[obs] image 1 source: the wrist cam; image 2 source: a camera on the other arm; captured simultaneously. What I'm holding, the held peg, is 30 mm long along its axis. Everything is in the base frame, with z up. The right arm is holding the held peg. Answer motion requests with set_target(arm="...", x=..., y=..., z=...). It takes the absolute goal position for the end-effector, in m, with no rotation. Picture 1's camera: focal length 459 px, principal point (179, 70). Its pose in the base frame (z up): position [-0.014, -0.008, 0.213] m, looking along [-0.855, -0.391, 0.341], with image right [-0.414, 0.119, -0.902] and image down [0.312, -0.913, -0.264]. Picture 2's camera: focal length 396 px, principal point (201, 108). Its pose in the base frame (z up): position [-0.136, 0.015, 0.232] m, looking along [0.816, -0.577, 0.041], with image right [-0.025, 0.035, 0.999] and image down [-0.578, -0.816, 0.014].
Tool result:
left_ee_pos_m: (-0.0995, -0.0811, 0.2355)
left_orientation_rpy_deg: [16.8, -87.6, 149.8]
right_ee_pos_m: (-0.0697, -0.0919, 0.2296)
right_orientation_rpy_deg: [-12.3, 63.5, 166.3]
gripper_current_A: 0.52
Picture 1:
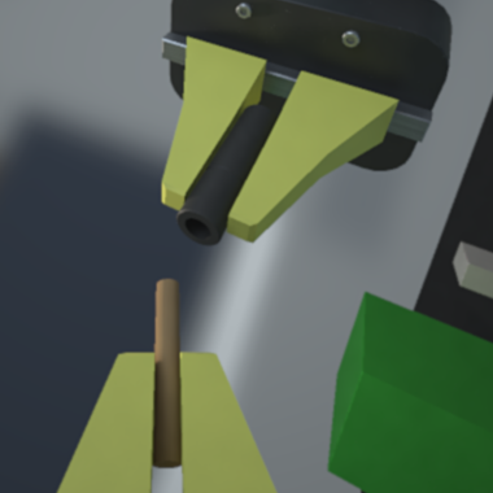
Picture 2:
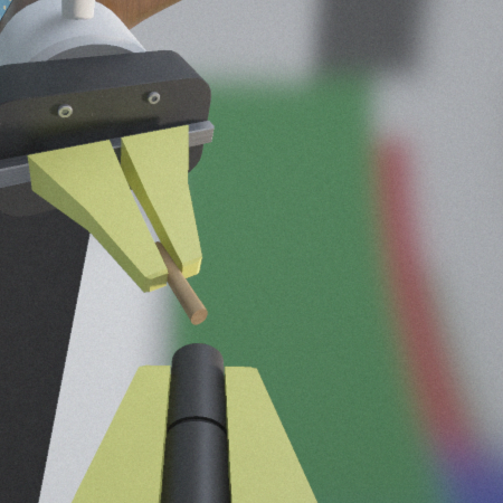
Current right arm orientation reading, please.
[-12.3, 63.5, 166.3]
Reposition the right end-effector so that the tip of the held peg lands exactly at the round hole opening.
set_target(arm="right", x=-0.0824, y=-0.0860, z=0.2288)
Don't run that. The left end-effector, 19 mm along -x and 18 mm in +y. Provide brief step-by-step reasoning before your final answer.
Now at (-0.0995, -0.0811, 0.2355)
Move by (-0.0190, 0.0180, 0.0000)
x: -0.0995 - 0.0190 = -0.1185
y: -0.0811 + 0.0180 = -0.0631
z: 0.2355 + 0.0000 = 0.2355
Final answer: set_target(arm="left", x=-0.1185, y=-0.0631, z=0.2355)
